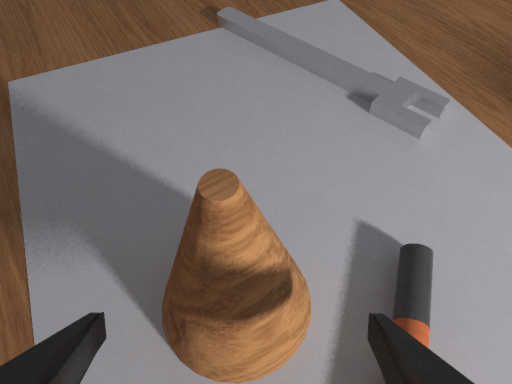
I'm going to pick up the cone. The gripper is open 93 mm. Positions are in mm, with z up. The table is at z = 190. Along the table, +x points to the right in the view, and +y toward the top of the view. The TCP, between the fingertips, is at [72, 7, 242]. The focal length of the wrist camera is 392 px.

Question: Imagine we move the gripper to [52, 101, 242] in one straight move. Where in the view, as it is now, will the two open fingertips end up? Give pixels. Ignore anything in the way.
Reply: [109, 137] and [295, 136]

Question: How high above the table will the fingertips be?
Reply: 52 mm

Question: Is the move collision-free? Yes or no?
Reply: Yes

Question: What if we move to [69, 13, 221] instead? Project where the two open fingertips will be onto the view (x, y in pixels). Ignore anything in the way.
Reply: [119, 328] and [348, 329]

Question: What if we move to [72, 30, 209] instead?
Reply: [139, 298] and [344, 298]
